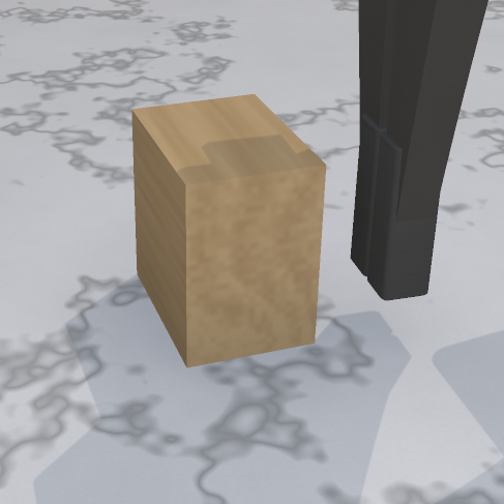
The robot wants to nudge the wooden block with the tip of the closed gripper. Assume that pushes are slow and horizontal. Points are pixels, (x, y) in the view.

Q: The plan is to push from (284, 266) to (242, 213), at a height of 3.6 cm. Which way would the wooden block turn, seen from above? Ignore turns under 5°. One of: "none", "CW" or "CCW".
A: none
